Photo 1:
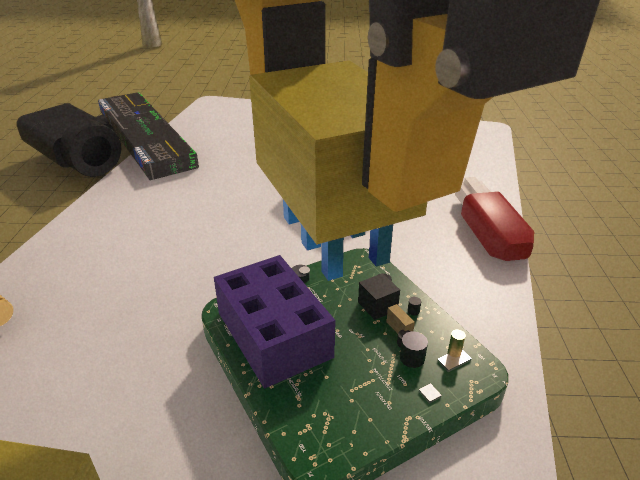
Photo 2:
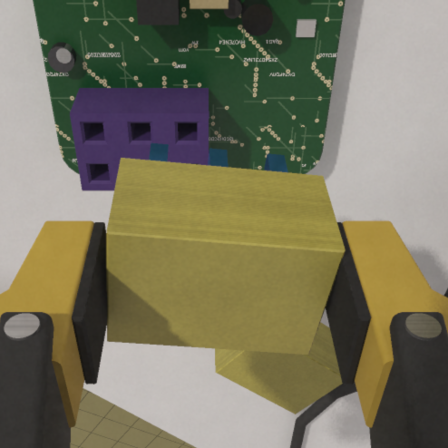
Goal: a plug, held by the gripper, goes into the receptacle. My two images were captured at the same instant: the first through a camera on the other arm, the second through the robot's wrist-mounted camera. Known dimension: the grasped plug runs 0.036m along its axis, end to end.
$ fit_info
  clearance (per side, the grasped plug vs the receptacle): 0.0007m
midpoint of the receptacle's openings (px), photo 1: (271, 297)
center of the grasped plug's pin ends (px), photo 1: (333, 238)
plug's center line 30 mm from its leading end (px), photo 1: (335, 123)
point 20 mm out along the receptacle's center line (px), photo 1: (267, 242)
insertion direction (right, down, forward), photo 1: [0.00, 0.81, 0.58]
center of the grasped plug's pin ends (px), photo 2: (213, 181)
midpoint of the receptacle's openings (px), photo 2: (142, 154)
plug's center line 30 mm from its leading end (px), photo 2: (217, 274)
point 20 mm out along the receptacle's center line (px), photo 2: (135, 196)
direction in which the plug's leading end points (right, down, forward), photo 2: [-0.01, -0.66, 0.75]
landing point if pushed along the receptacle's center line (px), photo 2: (212, 119)
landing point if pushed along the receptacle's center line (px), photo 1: (331, 324)

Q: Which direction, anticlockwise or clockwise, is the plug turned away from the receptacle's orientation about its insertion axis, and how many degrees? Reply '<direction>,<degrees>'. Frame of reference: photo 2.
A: clockwise,6

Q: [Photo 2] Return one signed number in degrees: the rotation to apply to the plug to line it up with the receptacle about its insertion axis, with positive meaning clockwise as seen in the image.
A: -6

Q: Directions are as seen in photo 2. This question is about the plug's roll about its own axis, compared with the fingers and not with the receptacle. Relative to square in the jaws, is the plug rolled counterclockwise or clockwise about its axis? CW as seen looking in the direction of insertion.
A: clockwise

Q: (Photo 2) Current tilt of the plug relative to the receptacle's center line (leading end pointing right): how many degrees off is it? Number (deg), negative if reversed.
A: 0

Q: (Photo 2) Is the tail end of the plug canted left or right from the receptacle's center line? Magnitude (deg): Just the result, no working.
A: 0°

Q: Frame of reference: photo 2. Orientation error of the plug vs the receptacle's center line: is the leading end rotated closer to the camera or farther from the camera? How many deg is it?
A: closer, 1°

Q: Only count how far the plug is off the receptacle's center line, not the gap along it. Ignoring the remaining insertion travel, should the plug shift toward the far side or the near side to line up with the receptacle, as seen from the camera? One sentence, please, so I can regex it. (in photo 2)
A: It should shift toward the far side.

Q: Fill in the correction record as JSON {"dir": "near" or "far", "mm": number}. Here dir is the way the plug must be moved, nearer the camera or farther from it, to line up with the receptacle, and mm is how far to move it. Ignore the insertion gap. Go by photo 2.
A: {"dir": "far", "mm": 11.4}
